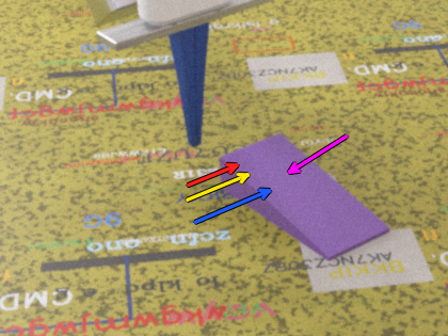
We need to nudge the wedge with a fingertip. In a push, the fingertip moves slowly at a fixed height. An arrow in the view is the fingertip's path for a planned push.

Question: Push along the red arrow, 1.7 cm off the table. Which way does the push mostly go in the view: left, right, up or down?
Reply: right

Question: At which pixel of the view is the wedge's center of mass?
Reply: (288, 189)

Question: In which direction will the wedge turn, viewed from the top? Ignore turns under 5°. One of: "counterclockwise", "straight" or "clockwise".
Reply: clockwise
